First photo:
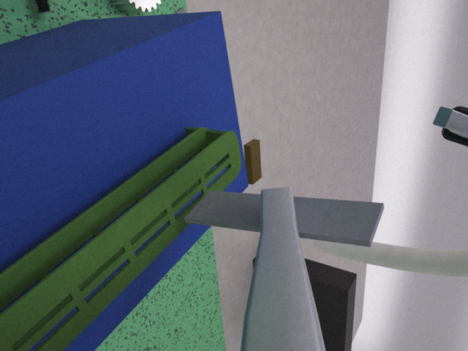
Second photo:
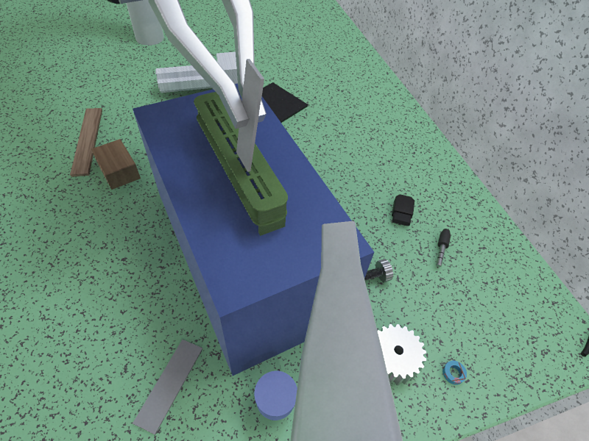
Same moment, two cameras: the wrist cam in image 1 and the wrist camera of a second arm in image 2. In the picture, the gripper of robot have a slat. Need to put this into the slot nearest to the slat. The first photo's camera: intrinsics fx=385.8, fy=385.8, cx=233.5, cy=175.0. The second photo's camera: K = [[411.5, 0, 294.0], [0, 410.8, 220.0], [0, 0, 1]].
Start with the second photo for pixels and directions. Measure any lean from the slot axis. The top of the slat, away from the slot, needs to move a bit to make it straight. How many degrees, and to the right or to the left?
7.8° to the left
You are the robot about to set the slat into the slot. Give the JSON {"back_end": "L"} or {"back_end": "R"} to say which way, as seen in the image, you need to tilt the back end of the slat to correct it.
{"back_end": "L"}
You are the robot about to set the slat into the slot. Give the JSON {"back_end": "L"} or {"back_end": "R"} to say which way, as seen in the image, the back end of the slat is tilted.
{"back_end": "R"}
